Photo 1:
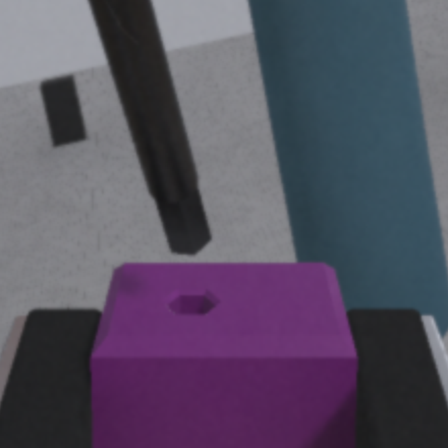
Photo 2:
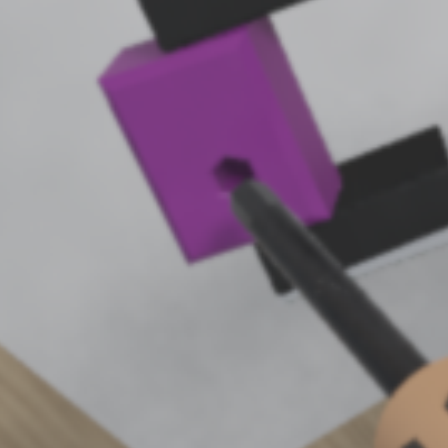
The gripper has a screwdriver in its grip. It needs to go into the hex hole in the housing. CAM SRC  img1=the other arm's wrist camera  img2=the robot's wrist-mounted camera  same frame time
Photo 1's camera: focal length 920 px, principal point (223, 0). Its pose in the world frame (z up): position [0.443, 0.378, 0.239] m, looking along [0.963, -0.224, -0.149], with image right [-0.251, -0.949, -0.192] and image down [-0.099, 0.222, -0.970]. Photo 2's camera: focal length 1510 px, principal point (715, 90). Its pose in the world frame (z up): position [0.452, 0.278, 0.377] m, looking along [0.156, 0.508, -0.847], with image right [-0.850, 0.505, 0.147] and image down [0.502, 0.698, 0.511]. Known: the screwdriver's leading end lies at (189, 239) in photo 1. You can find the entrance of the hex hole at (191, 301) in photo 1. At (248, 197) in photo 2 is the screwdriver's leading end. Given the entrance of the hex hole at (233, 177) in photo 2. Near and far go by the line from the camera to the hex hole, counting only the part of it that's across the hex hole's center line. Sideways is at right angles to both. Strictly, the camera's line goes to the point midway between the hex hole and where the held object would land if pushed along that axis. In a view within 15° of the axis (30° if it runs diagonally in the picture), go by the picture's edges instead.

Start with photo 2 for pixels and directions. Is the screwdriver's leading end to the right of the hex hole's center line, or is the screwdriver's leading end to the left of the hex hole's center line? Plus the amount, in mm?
Right, 3.0 mm

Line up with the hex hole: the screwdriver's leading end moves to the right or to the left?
Left

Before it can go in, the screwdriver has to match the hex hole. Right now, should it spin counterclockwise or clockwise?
counterclockwise

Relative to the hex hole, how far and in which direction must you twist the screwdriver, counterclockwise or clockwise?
Twist it 17° counterclockwise.

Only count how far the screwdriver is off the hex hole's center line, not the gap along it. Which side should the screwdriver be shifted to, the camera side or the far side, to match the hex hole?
The far side, 3.0 mm.

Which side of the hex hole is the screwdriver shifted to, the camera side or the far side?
The camera side, 3.0 mm.

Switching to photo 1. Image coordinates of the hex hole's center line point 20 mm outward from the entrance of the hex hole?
(190, 151)

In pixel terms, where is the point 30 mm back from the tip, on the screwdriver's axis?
(134, 50)

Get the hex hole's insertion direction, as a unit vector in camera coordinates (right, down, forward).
[0.00, 0.99, 0.17]

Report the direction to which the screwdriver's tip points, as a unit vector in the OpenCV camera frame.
[0.17, 0.80, 0.58]

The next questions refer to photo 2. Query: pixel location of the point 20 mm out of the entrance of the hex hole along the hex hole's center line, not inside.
(205, 236)

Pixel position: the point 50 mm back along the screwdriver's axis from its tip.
(388, 356)

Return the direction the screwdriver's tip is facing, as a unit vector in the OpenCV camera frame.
[-0.56, -0.31, 0.77]

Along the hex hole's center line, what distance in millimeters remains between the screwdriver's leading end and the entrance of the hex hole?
10.3 mm

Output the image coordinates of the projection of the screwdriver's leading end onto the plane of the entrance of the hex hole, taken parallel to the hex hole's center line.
(260, 168)

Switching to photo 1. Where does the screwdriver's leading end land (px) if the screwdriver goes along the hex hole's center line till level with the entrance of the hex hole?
(189, 318)

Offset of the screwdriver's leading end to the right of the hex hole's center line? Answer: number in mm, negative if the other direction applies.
-0.2
